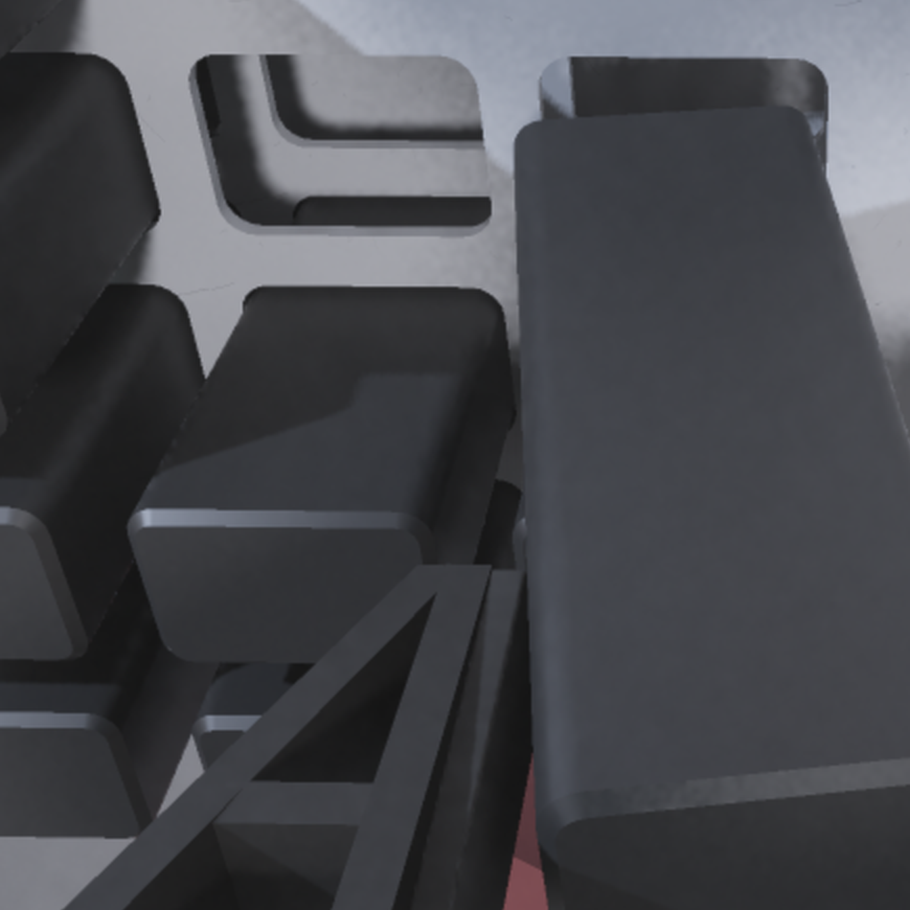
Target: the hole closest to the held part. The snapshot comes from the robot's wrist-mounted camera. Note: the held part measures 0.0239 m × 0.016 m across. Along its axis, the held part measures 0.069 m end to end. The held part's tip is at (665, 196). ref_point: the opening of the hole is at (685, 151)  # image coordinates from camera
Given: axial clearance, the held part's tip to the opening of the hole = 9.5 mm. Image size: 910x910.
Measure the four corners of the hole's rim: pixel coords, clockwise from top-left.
(535, 56), (829, 58), (825, 240), (552, 237)
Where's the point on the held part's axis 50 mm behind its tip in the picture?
(737, 624)
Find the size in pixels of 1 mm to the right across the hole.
11.5
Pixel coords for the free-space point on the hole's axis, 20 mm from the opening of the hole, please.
(670, 262)
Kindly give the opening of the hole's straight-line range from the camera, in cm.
14.3 cm
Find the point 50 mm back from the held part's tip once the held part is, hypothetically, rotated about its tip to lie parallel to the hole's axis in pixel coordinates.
(604, 583)
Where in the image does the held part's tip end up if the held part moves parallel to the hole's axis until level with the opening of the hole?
(672, 147)
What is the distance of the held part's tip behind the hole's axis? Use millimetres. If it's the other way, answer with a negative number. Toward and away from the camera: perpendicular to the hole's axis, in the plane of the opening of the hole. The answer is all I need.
-0.2
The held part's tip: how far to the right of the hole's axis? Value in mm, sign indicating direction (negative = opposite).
-1.2
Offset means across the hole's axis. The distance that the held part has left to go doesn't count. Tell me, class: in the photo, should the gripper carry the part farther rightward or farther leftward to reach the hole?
It should carry it farther rightward.
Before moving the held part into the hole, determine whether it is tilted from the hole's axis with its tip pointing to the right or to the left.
left
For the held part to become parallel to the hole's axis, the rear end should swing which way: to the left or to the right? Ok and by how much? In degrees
left, 9 degrees
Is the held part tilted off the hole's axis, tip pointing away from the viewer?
no
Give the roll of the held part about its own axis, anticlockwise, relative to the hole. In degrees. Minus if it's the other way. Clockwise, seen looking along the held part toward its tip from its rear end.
0
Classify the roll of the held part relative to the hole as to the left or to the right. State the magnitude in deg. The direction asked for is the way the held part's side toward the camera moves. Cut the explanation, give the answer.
0 degrees
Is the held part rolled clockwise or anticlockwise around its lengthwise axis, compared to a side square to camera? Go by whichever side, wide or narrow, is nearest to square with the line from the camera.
clockwise
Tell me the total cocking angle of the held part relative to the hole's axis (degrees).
10 degrees
